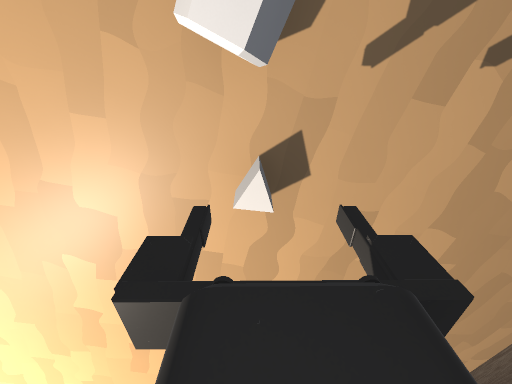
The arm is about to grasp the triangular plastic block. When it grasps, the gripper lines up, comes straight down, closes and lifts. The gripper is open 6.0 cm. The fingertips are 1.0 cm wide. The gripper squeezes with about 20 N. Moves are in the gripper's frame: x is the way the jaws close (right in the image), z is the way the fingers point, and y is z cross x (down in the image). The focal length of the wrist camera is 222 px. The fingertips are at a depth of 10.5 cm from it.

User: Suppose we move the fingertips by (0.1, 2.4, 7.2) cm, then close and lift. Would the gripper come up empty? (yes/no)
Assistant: no

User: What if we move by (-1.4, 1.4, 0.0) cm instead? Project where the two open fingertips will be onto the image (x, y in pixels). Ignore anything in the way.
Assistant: (184, 236) and (304, 235)

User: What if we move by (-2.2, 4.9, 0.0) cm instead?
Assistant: (180, 283) and (283, 282)

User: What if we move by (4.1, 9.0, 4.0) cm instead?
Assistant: (278, 274) and (350, 274)

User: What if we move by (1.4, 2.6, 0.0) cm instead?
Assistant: (241, 253) and (354, 253)
